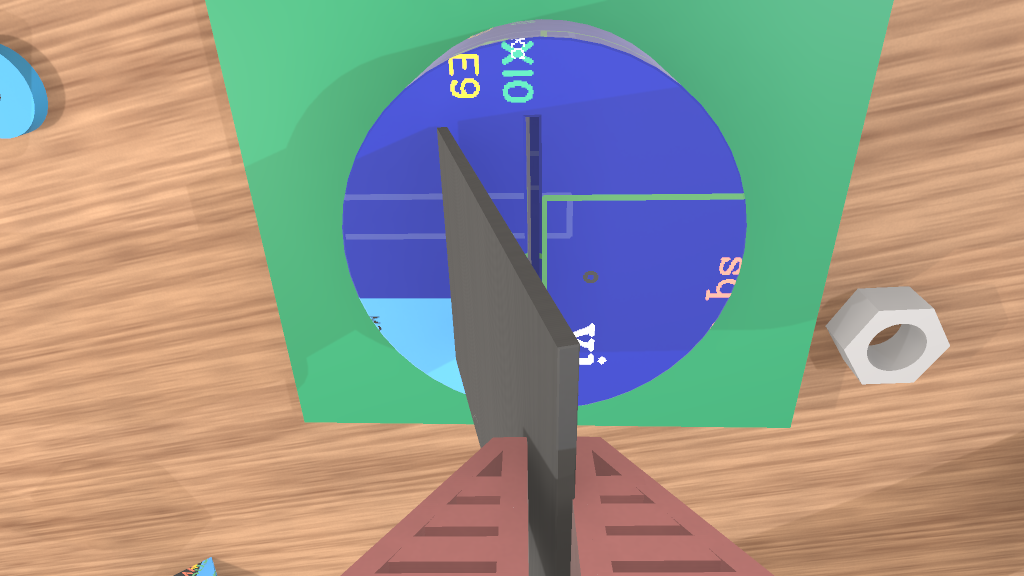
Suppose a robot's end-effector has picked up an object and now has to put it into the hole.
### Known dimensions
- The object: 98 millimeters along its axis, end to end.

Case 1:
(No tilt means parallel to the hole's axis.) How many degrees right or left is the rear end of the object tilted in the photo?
16° right.
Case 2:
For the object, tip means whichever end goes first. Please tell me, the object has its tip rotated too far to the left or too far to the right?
Too far to the left.
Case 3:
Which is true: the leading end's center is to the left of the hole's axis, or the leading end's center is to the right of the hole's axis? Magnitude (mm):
Left, 21.1 mm
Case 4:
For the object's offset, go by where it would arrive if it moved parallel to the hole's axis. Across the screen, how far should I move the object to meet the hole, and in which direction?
21.1 mm to the right
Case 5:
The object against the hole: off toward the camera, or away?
away
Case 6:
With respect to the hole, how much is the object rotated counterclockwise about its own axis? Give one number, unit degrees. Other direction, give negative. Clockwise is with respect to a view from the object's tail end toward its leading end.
0
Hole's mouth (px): [533, 247]
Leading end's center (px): [451, 254]
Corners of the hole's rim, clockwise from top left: [525, 117], [538, 117], [539, 353], [529, 353]
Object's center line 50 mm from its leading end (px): [490, 359]
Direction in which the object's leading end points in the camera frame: [-0.23, -0.46, 0.86]
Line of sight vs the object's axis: 26°
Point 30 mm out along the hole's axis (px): [531, 302]
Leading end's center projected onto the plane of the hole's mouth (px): [452, 250]
